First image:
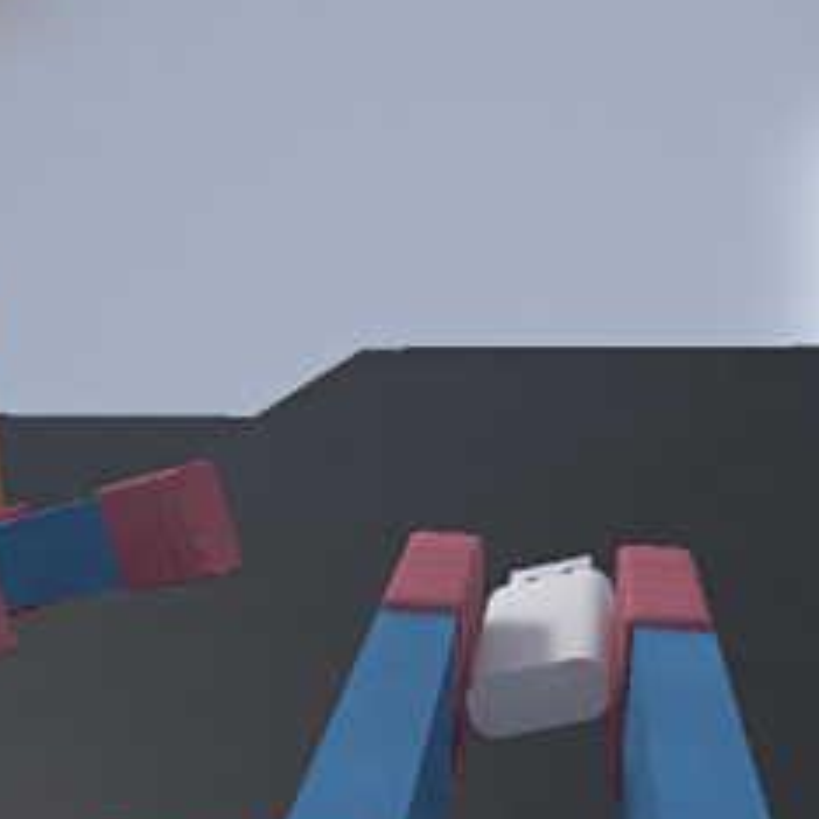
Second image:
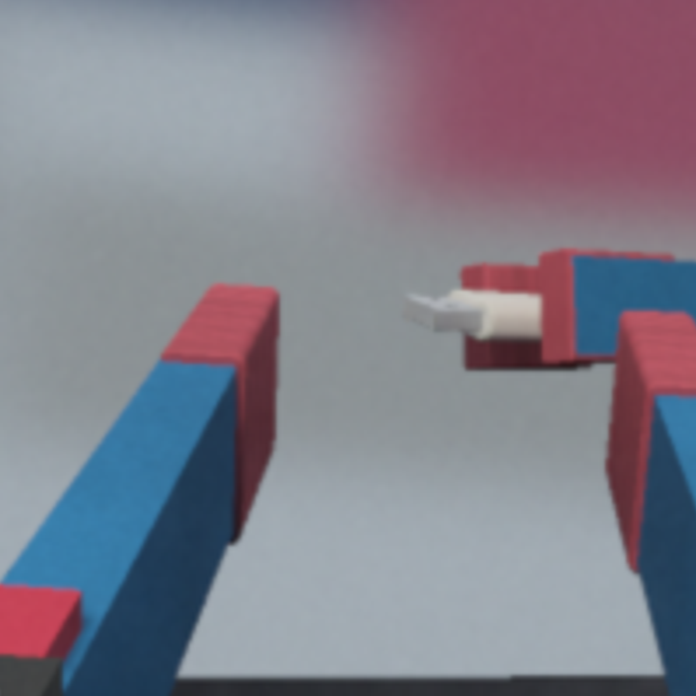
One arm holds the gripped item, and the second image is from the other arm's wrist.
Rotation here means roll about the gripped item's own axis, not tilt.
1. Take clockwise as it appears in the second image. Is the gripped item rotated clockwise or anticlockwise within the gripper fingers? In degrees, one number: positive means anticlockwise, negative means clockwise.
-17.4

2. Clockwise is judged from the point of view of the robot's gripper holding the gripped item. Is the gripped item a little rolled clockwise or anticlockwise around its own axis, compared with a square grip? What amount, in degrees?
anticlockwise, 17.4°
